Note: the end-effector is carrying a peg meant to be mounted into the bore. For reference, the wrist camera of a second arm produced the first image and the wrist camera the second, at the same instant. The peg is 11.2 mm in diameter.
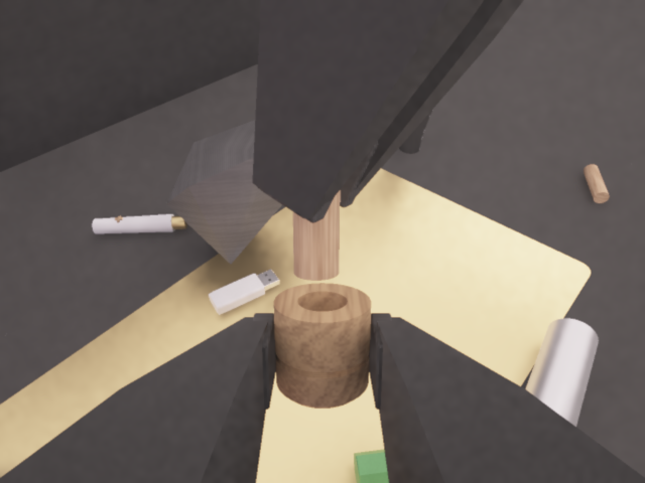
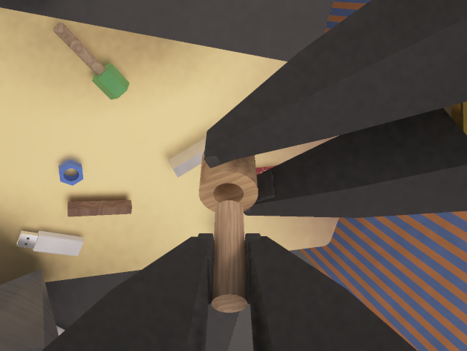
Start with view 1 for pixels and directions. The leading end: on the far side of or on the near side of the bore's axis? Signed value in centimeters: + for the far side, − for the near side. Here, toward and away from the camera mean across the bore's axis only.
+0.03
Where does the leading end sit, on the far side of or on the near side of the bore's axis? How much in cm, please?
0.03 cm to the far side
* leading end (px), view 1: (316, 272)
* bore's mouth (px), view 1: (322, 300)
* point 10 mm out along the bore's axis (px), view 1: (322, 263)
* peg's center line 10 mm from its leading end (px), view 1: (316, 233)
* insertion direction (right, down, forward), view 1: [0.00, 0.96, 0.29]
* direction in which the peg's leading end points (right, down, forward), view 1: [0.00, 0.96, 0.29]
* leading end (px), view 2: (229, 210)
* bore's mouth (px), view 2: (228, 194)
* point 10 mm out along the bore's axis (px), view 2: (228, 212)
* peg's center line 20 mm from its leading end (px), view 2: (229, 251)
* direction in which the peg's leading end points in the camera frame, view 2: [-0.01, -0.66, 0.75]
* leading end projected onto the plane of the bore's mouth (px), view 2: (229, 196)
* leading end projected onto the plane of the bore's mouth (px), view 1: (316, 300)
